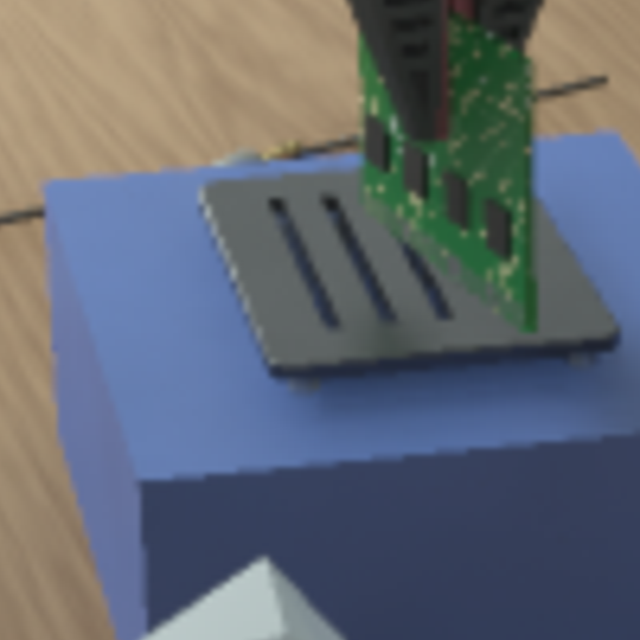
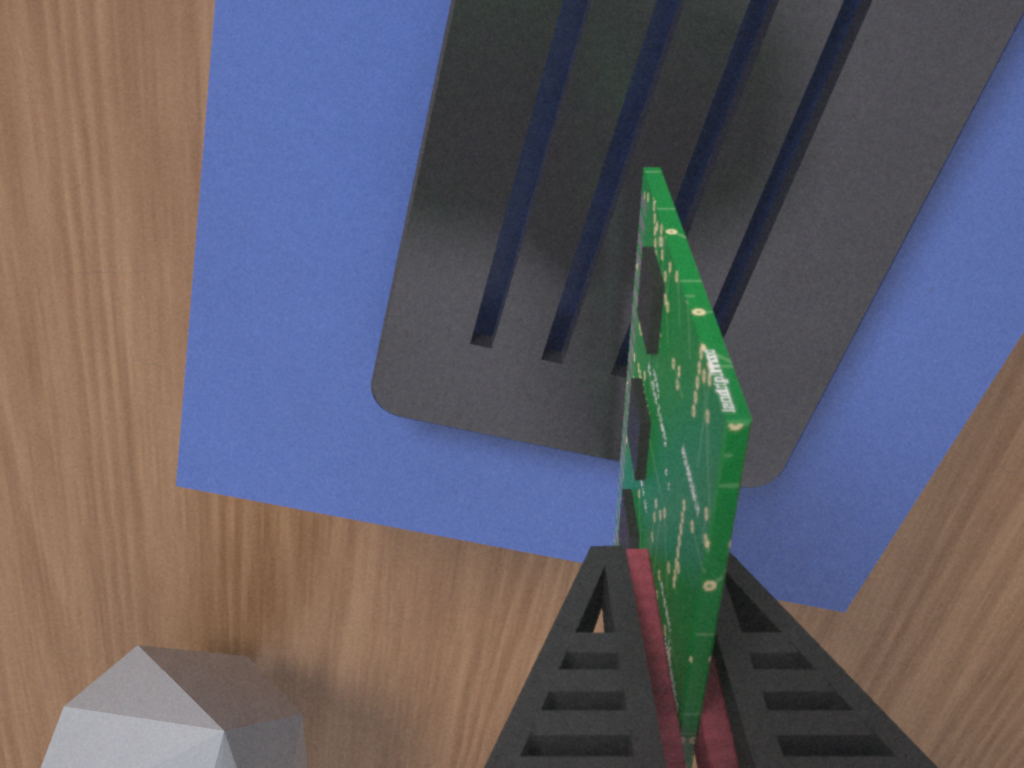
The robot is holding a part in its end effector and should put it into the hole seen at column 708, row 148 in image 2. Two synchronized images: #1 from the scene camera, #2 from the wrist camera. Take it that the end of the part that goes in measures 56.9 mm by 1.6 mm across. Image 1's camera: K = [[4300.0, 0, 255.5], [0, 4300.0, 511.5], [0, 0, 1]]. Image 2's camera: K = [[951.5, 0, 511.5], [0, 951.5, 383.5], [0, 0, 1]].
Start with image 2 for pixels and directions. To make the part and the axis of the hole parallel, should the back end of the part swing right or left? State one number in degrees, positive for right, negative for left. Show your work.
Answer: Leading end at (631,409)
30 mm back along its center line: (668,611)
If it were straight, that would be at (668,609)
The difference has a component of 0.1 px right
At about 11.64 px/mm, that's 0.1 / 11.64 = 0.0 mm
Its back end leans asin(0.0 / 30) = 0° that way
Answer: 0

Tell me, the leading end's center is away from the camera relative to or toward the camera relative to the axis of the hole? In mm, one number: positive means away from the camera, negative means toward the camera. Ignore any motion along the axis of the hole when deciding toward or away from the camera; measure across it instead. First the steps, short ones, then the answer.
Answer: Image 2: leading end at (631,409), hole at (708,148)
Image 1: leading end at (446,270), hole at (411,251)
Let g be the gap along the axis, d the offset away from image 2's camera, and s the offset to the right in image 2
s ≈ -15.8 mm
In image 2 it looks 21.4 mm out along the axis: 0.38 g + 0.91 d + 0.19 s = 21.4
In image 1 it looks -2.9 mm out along the axis: 0.93 g - 0.26 d + 0.25 s = -2.9
Solving: g = 7.7 mm, d = 23.6 mm
Answer: 23.6

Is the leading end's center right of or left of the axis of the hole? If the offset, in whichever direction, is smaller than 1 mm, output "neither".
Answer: left

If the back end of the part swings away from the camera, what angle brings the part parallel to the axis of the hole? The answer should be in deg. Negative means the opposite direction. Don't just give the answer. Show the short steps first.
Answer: Leading end at (631,409)
30 mm back along its center line: (668,611)
If it were straight, that would be at (668,609)
The difference has a component of 1.6 px away from the camera
At about 8.25 px/mm, that's 1.6 / 8.25 = 0.2 mm
Its back end leans asin(0.2 / 30) = 0° that way
Answer: 0

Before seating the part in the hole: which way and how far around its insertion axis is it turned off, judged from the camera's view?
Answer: counterclockwise 14°
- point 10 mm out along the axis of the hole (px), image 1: (410,191)
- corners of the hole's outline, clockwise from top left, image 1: (370,190), (386,189), (455,317), (438,319)
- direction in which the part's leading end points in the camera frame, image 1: [0.03, 0.91, 0.42]
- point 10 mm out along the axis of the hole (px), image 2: (726,184)
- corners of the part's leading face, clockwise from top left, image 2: (642,175), (659,175), (622,585), (609,585)
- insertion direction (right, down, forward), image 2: [0.00, -0.55, 0.84]
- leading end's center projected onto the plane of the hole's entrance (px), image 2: (624,373)
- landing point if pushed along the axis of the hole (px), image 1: (447,317)
